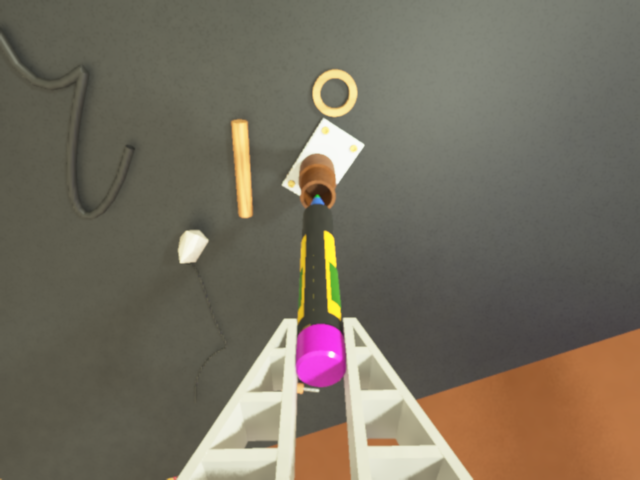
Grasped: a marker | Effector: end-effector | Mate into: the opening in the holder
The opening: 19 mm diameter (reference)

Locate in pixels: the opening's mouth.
(317, 197)
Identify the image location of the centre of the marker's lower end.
(317, 196)
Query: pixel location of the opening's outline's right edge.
(332, 196)
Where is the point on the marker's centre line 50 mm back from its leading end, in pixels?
(318, 234)
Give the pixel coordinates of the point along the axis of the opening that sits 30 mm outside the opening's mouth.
(318, 218)
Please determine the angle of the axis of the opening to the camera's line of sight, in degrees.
24 degrees
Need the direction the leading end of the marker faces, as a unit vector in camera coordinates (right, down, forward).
[-0.01, -0.50, 0.86]
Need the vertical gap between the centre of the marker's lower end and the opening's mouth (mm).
2.2 mm
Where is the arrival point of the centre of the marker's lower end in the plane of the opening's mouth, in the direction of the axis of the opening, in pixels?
(317, 194)
